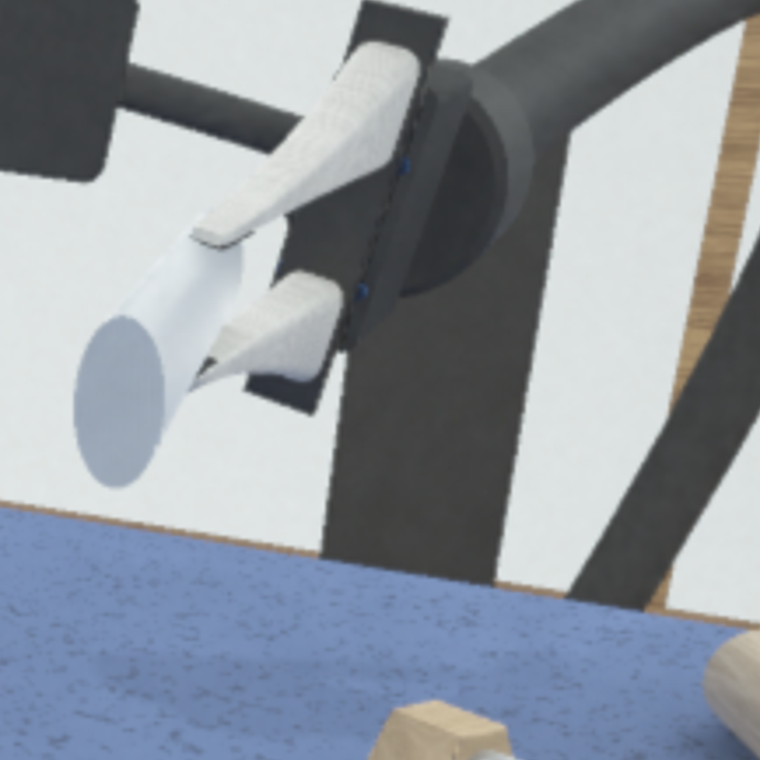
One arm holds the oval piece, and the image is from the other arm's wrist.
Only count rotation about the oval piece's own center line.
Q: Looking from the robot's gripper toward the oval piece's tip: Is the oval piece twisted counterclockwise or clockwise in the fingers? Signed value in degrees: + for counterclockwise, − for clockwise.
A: -11
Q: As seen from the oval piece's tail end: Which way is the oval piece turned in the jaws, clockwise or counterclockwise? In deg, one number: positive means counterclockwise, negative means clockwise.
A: -11
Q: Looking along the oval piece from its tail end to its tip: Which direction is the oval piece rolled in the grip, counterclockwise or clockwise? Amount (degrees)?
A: 11 degrees clockwise
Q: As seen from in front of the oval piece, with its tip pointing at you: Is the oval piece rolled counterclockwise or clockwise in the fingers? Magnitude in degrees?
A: 11 degrees counterclockwise
